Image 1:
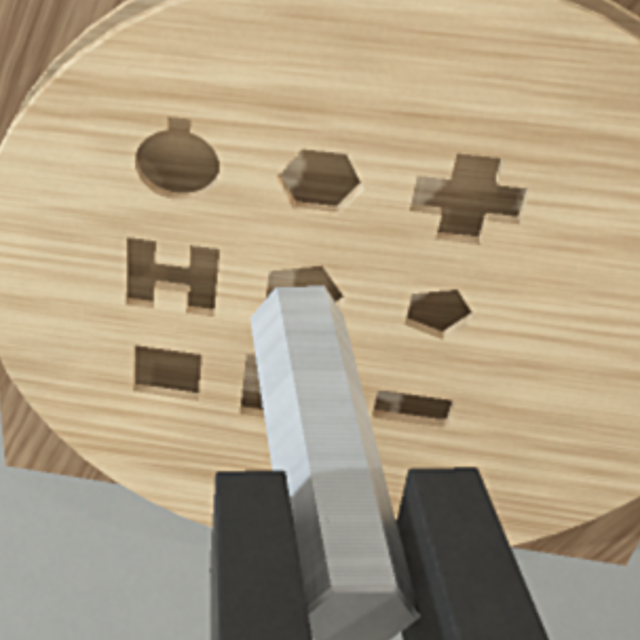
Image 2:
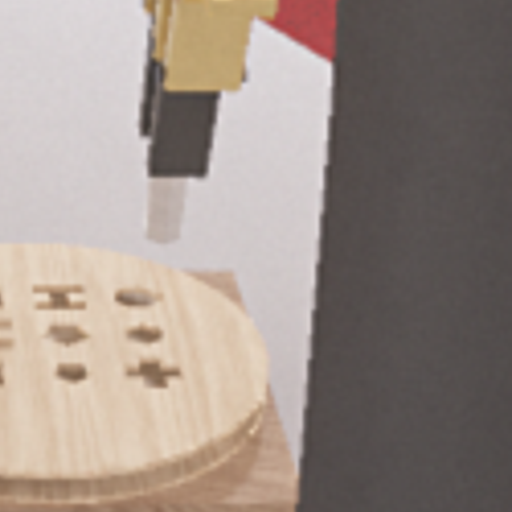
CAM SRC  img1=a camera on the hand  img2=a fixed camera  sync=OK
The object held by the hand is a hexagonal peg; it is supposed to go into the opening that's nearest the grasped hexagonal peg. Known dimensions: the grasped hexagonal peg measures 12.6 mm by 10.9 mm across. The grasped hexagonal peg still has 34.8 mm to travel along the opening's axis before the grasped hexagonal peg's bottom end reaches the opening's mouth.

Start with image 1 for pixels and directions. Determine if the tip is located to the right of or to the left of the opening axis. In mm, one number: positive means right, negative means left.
-2.2

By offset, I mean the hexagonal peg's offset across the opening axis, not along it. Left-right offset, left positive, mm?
2.2 mm

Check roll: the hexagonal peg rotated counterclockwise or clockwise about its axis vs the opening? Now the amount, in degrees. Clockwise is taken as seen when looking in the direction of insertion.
Counterclockwise, 2 deg

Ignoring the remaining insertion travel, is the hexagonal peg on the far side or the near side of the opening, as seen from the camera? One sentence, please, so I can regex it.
It is on the near side.

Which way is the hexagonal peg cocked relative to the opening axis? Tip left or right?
Left

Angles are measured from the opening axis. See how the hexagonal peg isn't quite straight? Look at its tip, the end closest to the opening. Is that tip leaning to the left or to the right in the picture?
Left
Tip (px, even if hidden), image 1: (296,314)
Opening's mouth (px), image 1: (320,182)
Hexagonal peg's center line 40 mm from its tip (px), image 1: (351,588)
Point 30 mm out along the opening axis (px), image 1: (313,309)
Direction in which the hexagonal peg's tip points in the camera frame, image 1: [-0.01, -0.58, 0.81]
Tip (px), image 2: (160,233)
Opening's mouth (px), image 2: (144,333)
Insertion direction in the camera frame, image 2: [-0.12, 0.88, 0.45]
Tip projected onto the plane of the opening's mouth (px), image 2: (152,329)
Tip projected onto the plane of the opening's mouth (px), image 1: (307,165)

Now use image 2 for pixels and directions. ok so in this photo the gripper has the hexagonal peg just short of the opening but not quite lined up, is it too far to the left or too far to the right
too far to the right

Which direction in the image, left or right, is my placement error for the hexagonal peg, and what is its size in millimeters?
Right, 2.7 mm
